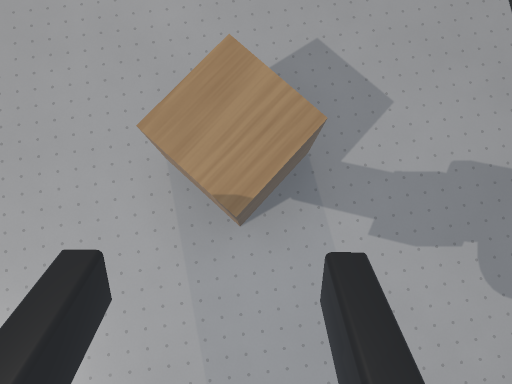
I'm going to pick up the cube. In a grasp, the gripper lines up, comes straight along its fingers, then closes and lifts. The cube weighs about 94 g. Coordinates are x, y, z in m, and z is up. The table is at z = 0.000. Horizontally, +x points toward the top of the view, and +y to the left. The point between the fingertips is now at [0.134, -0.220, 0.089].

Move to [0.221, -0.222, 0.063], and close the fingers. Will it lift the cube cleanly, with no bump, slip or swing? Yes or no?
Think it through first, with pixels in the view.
Open fingertips: [154, 42] and [309, 44]
Their height above the table: 0.063 m
Way in: clear.
Between the pads: nothing. They close 0.004 m short of it.
Answer: No
